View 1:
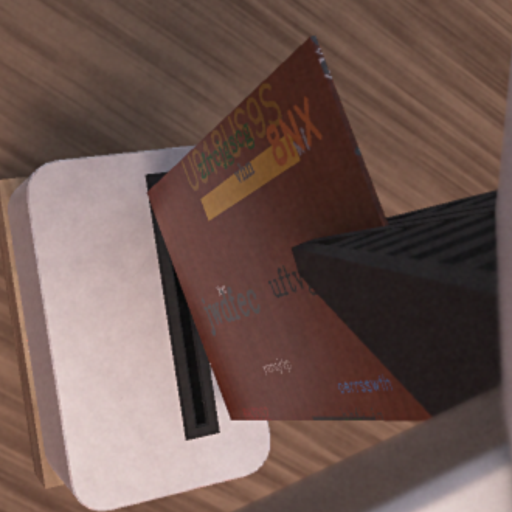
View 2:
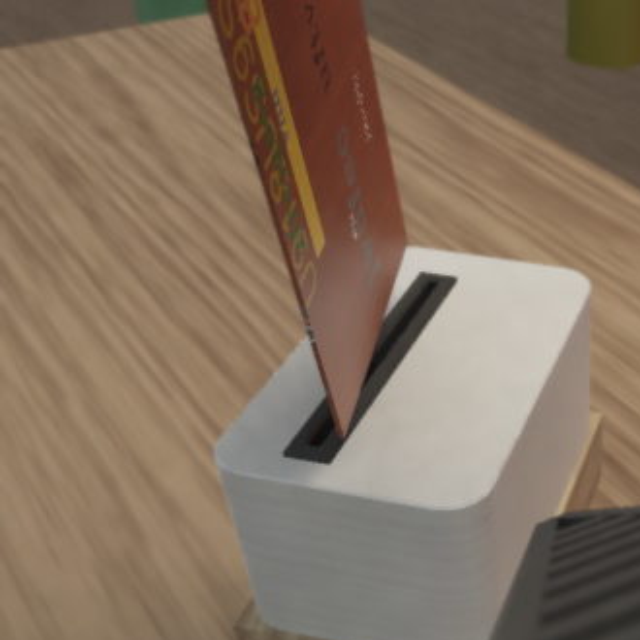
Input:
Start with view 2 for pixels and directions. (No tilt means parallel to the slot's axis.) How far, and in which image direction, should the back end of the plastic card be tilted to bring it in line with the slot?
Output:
4° to the right
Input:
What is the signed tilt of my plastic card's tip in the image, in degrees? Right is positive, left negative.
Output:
4°
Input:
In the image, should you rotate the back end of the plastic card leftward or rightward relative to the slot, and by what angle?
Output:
Rightward, 4°
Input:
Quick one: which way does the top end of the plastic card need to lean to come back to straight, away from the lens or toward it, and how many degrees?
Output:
Away from the lens, 7°
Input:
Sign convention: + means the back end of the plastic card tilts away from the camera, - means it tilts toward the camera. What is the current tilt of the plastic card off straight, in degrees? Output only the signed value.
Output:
-7
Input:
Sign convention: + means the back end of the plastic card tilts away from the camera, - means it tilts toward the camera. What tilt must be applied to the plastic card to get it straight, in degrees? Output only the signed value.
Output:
+7
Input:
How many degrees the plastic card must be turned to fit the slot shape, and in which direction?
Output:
10° clockwise
